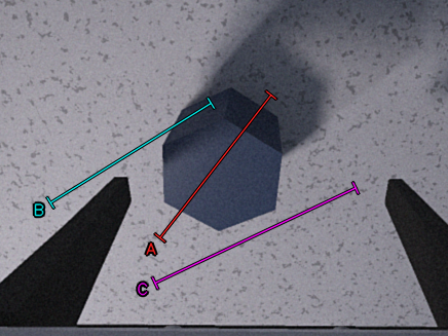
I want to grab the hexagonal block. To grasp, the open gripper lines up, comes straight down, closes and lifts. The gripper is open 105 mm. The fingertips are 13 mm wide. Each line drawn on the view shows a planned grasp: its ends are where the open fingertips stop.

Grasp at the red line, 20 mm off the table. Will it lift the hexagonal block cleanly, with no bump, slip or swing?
Yes.
